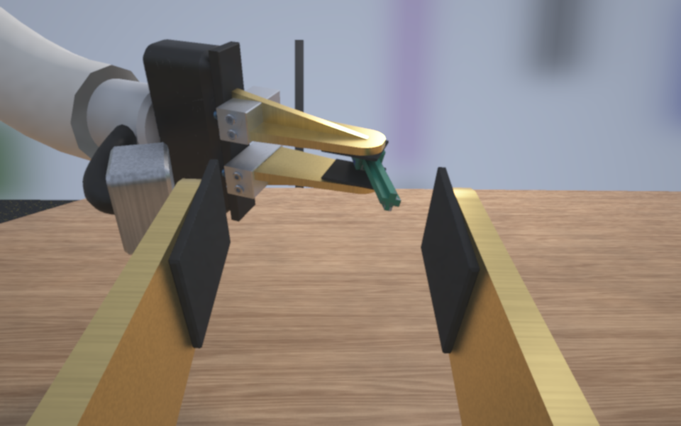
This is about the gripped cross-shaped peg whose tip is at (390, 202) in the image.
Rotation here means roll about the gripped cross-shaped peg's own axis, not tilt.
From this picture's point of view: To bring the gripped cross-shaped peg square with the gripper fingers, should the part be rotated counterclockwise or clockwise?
Counterclockwise
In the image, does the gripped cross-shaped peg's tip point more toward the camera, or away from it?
Toward
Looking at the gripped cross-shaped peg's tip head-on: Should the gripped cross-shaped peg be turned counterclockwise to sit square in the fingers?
Yes
